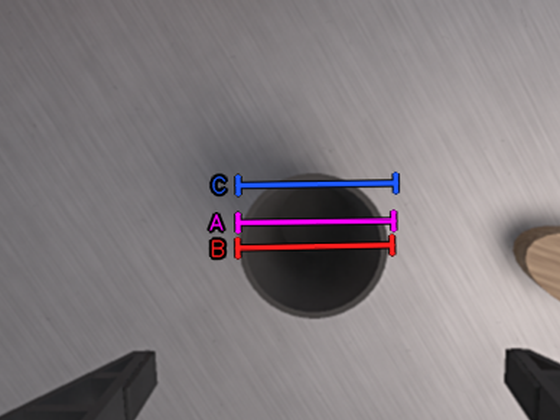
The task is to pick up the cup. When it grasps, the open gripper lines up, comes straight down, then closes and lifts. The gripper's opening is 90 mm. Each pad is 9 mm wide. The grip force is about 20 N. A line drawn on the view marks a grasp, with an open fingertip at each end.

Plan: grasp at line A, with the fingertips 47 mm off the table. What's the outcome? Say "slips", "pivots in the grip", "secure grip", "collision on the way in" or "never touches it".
secure grip
